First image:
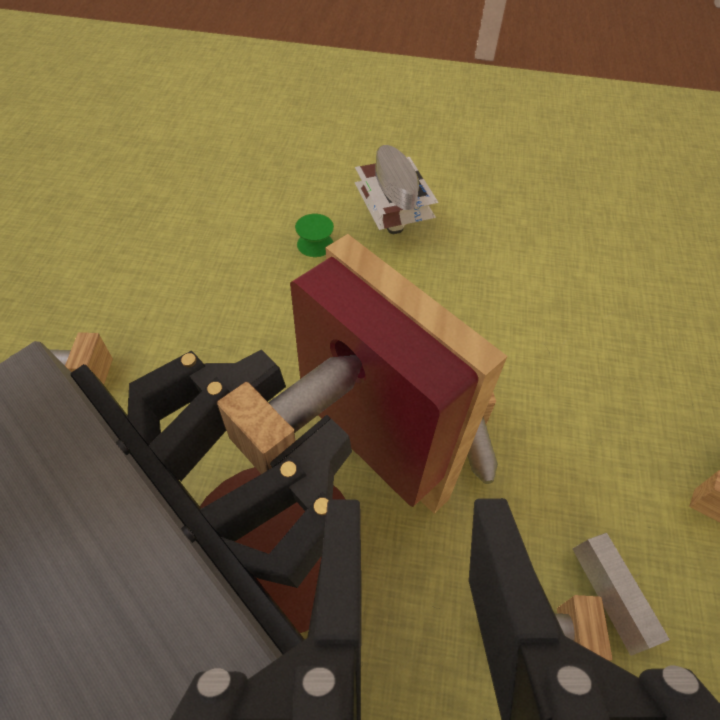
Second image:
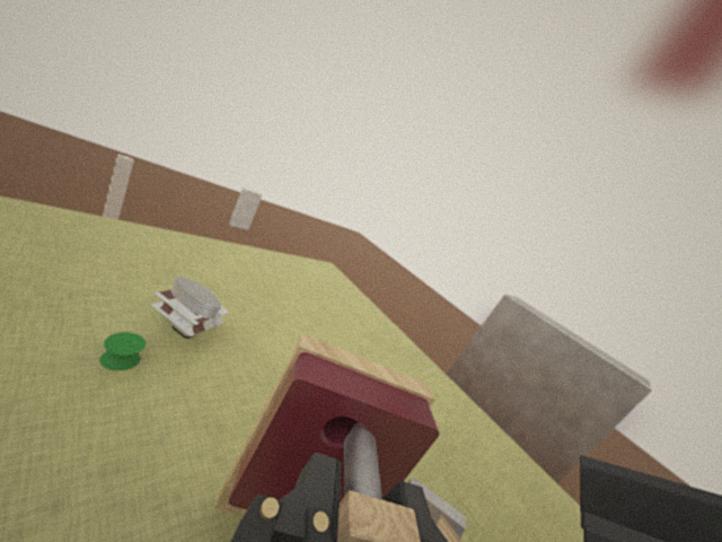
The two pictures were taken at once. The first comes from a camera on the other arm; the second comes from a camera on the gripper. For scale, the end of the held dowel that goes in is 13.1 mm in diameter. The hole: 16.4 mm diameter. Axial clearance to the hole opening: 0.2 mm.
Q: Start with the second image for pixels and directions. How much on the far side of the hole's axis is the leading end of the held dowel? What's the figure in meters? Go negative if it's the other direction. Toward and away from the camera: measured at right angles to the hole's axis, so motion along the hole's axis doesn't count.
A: -0.0030
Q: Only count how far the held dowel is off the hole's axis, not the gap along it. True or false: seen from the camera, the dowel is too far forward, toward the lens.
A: True
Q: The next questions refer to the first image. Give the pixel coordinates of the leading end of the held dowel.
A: (357, 360)
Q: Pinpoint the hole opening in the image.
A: (347, 361)
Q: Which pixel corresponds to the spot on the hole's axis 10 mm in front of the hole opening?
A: (326, 377)
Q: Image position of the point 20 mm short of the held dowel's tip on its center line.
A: (313, 393)
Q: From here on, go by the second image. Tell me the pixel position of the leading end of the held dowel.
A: (358, 426)
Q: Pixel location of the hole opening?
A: (341, 432)
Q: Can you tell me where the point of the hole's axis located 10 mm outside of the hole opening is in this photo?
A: (341, 453)
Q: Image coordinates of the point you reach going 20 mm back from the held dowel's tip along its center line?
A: (361, 471)
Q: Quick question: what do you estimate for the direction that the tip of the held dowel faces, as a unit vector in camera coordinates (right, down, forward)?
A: [-0.06, -0.34, 0.94]
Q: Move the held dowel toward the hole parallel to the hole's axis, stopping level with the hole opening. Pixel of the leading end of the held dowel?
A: (358, 426)
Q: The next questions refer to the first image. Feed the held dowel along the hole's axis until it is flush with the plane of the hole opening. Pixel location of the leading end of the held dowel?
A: (357, 360)
